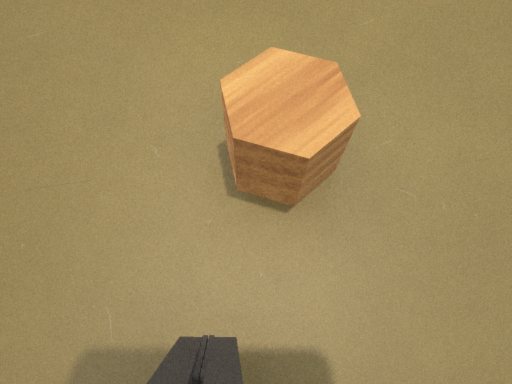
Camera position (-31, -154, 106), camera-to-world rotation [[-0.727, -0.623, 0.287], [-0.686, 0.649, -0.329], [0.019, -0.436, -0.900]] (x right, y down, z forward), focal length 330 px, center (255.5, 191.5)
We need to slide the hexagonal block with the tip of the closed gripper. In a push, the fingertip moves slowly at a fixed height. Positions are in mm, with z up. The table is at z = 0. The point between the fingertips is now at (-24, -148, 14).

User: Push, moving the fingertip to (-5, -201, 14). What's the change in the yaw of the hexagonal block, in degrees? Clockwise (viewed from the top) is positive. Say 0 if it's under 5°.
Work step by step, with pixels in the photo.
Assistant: The push goes from (208, 350) to (290, 170).
In the photo, it goes mostly up.
The center of mass is at (283, 130).
The push's line passes right of the center of mass.
Pushing up, right of the center of mass, turns it counterclockwise.
Answer: -14
